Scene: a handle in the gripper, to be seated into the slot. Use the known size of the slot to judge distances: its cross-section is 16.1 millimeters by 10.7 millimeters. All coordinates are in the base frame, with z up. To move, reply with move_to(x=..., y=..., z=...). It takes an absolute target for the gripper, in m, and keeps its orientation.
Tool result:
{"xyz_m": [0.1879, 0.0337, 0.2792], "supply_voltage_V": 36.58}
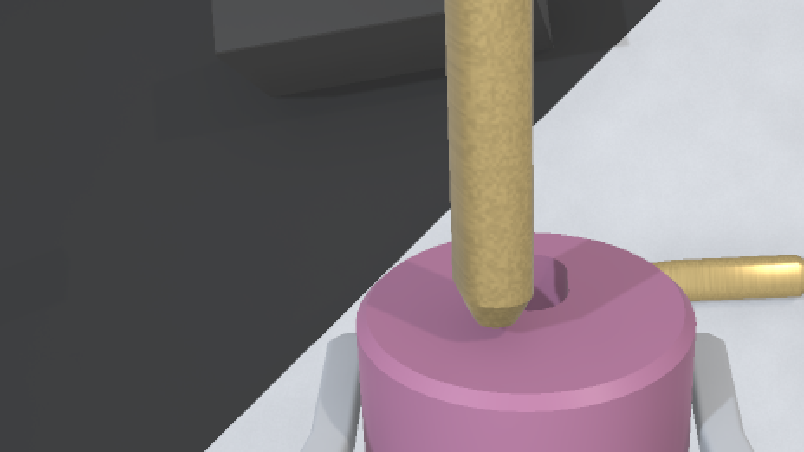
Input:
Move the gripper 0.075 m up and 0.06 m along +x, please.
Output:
move_to(x=0.2479, y=0.0337, z=0.3542)
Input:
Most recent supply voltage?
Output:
36.58 V
